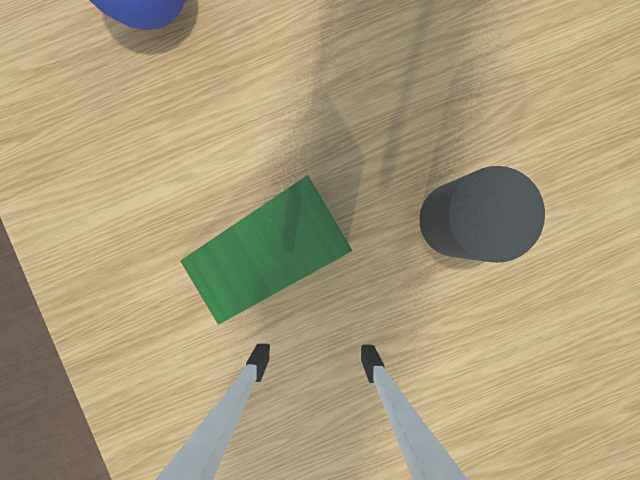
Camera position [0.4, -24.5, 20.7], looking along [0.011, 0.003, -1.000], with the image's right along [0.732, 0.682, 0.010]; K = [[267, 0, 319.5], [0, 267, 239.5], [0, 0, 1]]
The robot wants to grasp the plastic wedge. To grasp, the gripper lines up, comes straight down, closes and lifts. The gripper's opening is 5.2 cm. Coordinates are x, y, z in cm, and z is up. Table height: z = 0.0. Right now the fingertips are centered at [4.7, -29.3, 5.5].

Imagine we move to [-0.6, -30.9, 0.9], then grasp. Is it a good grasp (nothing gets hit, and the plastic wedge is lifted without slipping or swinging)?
No
